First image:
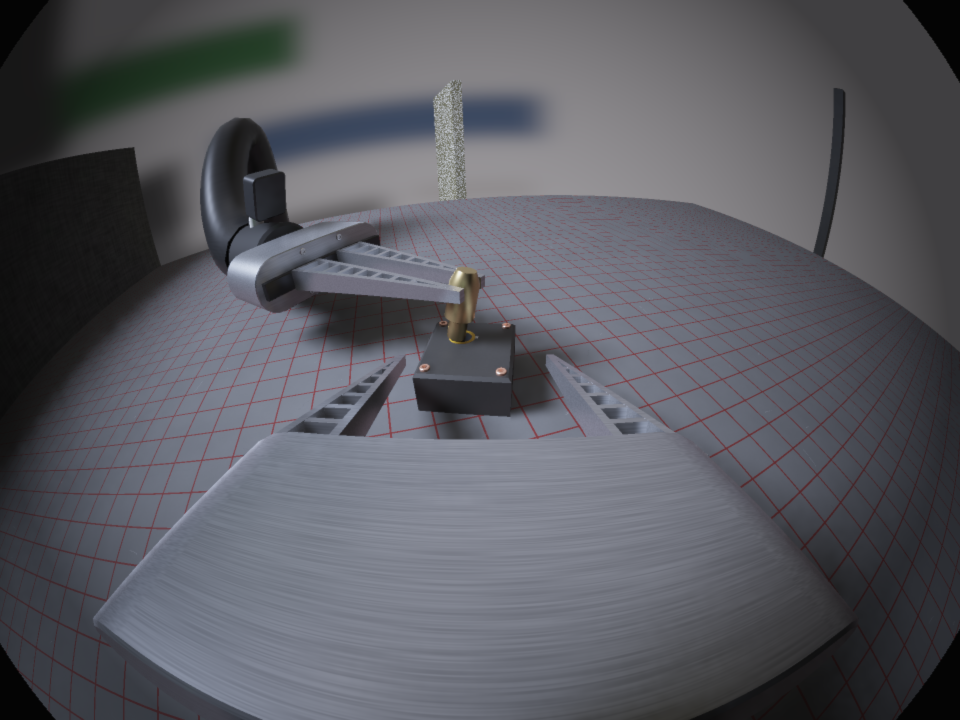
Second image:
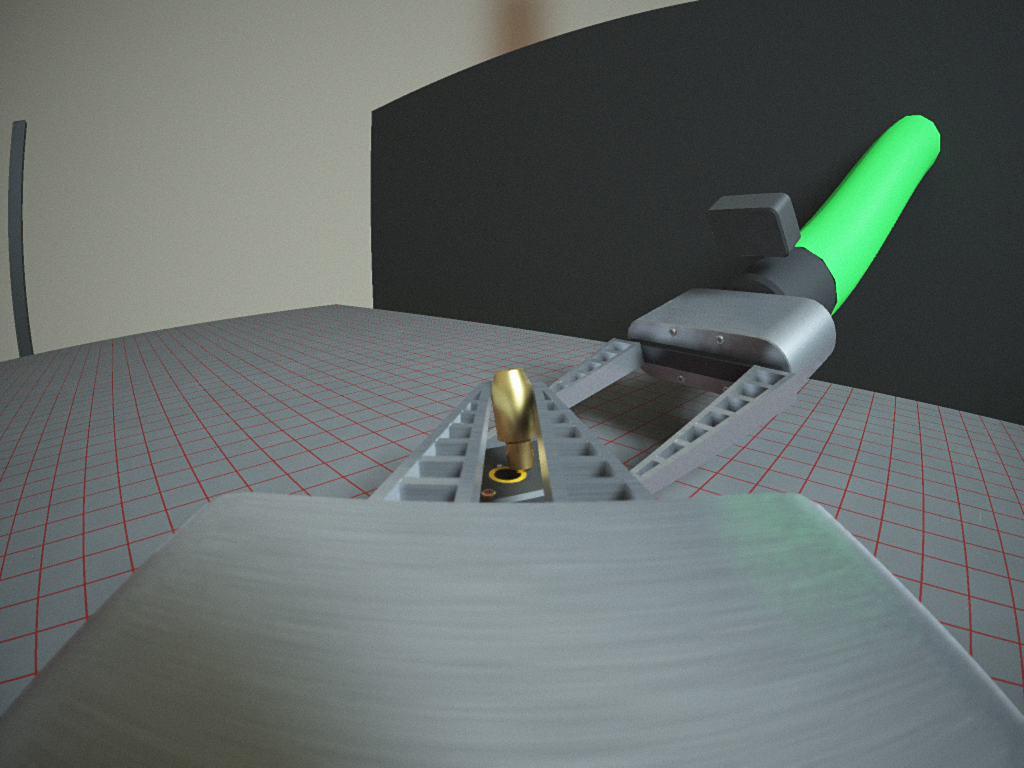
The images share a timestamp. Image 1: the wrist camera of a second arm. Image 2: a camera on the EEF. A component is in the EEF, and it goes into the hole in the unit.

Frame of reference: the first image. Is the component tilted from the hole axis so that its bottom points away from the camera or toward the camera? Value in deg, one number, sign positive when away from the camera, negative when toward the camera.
-1
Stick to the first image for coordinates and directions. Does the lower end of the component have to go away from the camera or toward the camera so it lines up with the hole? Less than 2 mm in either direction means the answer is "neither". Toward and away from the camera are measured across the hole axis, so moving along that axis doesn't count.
Away
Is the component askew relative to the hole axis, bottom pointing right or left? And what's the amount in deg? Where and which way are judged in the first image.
12 degrees left
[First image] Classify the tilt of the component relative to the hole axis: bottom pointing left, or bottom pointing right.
Left
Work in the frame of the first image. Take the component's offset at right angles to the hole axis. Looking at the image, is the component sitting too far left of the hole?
Yes
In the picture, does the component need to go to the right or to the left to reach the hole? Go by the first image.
It needs to go to the right.
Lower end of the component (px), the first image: (455, 338)
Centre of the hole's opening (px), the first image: (462, 337)
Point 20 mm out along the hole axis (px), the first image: (460, 306)
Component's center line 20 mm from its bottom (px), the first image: (460, 306)
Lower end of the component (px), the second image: (522, 469)
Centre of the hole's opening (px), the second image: (507, 474)
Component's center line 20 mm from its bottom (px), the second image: (515, 422)
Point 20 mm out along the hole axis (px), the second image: (507, 428)
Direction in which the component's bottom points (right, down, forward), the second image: [0.13, 0.98, 0.11]
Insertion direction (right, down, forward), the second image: [0.00, 0.96, 0.26]
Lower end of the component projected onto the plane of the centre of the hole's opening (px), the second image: (522, 474)
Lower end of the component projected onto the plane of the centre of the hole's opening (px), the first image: (456, 341)
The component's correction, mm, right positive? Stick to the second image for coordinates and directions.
-6.0 mm
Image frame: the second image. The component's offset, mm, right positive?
6.0 mm
